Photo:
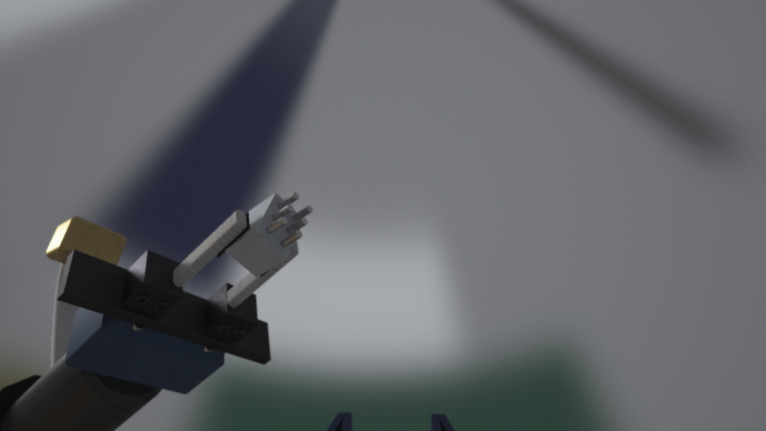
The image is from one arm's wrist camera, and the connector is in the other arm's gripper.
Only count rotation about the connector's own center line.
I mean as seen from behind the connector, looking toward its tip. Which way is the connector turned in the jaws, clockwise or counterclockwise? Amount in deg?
counterclockwise, 19°
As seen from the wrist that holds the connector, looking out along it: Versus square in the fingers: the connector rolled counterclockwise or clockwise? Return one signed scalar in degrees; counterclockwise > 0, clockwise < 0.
19
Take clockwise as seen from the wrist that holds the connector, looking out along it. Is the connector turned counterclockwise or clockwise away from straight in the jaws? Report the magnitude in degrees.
counterclockwise, 19°
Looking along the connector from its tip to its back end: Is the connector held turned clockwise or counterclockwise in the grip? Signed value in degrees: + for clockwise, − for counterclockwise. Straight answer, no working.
19
